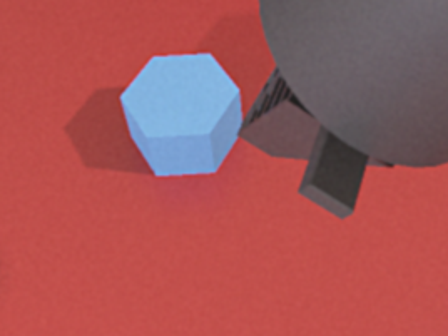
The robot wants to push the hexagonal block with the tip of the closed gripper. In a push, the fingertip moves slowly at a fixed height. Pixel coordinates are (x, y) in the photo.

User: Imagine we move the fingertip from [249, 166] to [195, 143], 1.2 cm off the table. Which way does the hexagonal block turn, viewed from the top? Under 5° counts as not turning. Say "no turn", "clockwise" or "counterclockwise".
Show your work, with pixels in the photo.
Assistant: In the photo, it goes mostly left.
The center of mass is at [183, 113]. Projected to the push's height, it's at [185, 121].
The push's line passes below the center of mass.
Pushing left, below the center of mass, turns it clockwise.
Answer: clockwise
